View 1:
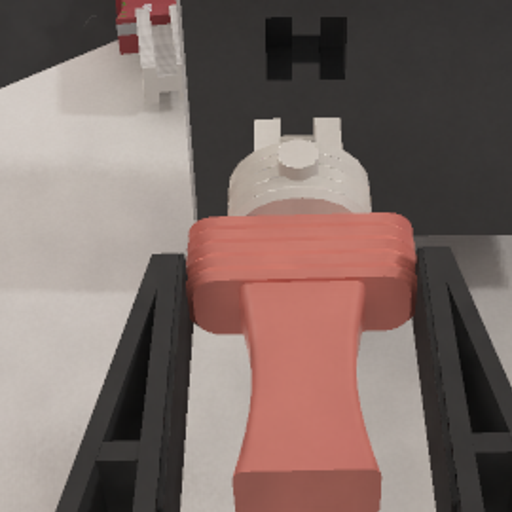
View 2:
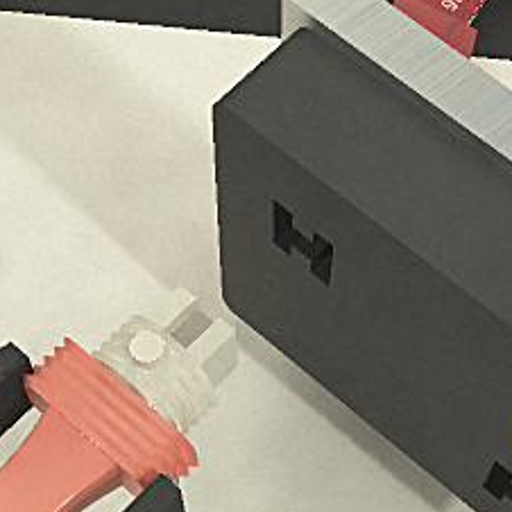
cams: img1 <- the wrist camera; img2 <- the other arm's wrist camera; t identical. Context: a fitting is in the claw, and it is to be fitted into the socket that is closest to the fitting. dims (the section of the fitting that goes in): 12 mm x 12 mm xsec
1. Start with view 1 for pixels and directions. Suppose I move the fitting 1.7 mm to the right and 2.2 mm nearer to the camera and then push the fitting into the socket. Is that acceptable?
Yes. It's already straight, so go ahead.
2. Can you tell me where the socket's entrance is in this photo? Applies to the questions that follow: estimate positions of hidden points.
(306, 49)
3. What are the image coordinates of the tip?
(297, 147)
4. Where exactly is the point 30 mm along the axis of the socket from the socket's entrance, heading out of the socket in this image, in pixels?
(311, 188)
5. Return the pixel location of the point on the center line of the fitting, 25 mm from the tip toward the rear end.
(301, 287)
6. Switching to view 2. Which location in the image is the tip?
(210, 325)
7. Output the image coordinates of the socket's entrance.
(301, 244)
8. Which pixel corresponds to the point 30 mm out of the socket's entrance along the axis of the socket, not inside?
(172, 368)
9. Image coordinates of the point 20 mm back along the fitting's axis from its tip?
(122, 410)
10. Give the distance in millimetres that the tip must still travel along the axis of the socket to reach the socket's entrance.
19.8 mm
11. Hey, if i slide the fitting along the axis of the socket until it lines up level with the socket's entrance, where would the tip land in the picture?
(293, 245)
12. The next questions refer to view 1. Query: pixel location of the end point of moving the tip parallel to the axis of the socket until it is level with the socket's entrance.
(295, 60)
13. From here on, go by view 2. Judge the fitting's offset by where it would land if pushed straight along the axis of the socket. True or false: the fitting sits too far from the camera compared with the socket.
True
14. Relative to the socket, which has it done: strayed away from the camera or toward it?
away
